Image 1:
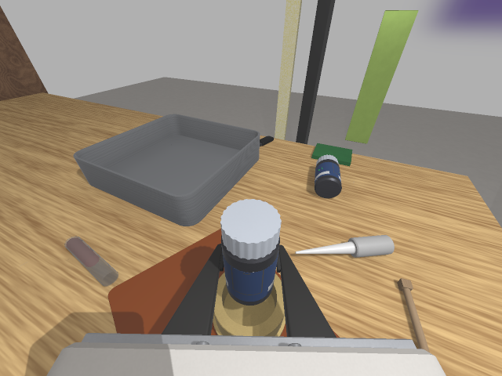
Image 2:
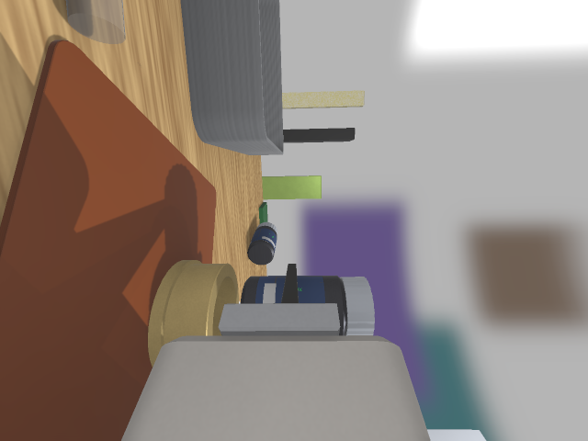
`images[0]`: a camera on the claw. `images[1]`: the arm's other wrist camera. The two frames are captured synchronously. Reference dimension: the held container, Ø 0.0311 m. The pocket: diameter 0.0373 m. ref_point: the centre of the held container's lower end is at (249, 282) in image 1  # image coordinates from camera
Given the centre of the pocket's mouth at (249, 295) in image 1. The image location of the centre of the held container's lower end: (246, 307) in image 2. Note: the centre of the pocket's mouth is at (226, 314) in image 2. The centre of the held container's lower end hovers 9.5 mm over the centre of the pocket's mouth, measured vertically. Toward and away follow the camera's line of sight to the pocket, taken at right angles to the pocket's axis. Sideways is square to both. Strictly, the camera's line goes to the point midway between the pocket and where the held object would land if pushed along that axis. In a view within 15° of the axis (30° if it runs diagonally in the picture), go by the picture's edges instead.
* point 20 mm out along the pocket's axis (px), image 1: (249, 279)
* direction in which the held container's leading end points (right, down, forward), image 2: [-1.00, 0.01, 0.03]
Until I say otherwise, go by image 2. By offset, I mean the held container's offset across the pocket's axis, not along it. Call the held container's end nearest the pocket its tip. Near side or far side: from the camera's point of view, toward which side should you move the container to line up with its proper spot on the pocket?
Near side
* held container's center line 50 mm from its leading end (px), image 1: (250, 233)
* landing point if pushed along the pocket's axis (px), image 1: (249, 289)
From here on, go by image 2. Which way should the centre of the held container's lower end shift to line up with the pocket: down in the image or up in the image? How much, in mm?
down, 3 mm
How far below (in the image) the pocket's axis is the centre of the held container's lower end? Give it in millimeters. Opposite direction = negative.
-3
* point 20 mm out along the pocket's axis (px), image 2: (266, 314)
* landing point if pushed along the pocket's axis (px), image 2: (228, 307)
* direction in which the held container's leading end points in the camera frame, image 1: [-0.01, 0.79, 0.61]
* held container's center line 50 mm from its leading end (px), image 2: (344, 306)
